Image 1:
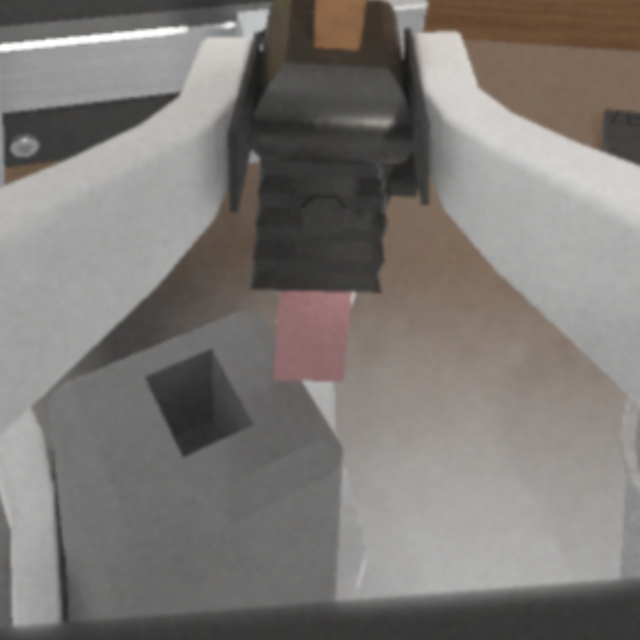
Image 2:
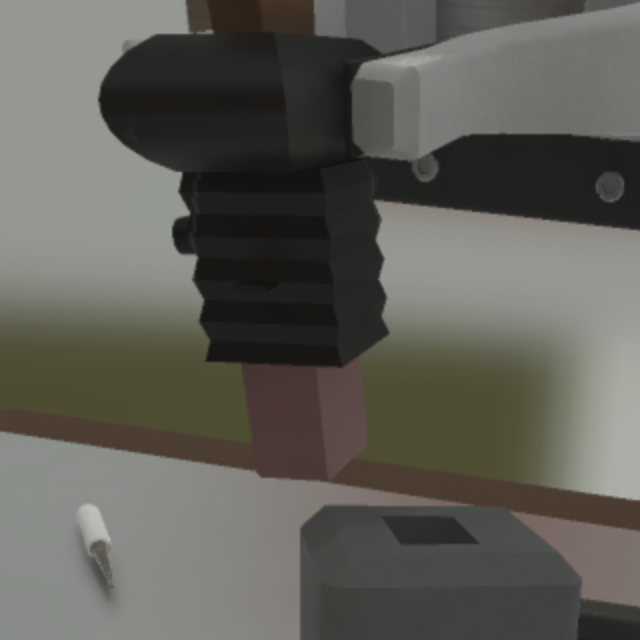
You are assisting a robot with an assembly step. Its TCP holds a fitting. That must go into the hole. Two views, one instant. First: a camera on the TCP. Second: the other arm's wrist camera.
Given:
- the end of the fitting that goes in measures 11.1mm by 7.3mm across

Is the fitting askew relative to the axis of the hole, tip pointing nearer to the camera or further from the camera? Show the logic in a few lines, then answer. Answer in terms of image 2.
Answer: If it were straight, the fitting would be seen about 80° from end-on
It's seen about 71° from end-on
Its rear end leans 80 - 71 = 9° nearer to the camera, so its tip points further from the camera
Answer: further
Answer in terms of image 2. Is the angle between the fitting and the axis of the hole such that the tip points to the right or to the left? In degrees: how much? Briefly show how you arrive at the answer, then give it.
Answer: Tip at (314, 461)
30 mm back along its center line: (277, 132)
If it were straight, that would be at (318, 136)
The difference has a component of 37.0 px to the left
At about 11.52 px/mm, that's 37.0 / 11.52 = 3.2 mm
Its rear end leans asin(3.2 / 30) = 6° that way, so its tip points to the right
Answer: right, 6°
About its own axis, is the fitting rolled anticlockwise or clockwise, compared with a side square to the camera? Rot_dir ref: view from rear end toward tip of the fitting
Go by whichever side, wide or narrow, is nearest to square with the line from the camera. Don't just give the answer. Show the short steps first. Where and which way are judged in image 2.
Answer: Across its tip, its midline runs from (282, 459) to (347, 463)
Square to the camera, that would run from (279, 464) to (349, 458)
So it's rolled about 24° clockwise
Answer: clockwise
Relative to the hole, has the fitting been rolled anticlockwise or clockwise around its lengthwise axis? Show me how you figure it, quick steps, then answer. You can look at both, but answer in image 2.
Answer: Across its tip, its midline runs from (282, 459) to (347, 463)
Matched to the hole, that would run from (279, 464) to (349, 457)
So it's rolled about 28° clockwise
Answer: clockwise
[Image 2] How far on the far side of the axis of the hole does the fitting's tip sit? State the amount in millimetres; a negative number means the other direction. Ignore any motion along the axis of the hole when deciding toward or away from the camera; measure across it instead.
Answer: 2.7
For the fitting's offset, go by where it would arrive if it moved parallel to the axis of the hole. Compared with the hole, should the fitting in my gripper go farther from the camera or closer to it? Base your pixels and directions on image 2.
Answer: It should go closer to the camera.
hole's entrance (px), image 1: (198, 400)
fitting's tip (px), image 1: (309, 348)
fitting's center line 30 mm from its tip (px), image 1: (330, 93)
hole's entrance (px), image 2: (428, 529)
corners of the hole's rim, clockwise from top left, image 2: (380, 516), (453, 516), (480, 544), (400, 544)
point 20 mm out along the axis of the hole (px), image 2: (438, 326)
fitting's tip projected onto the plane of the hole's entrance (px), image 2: (314, 518)
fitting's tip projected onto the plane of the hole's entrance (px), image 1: (307, 387)
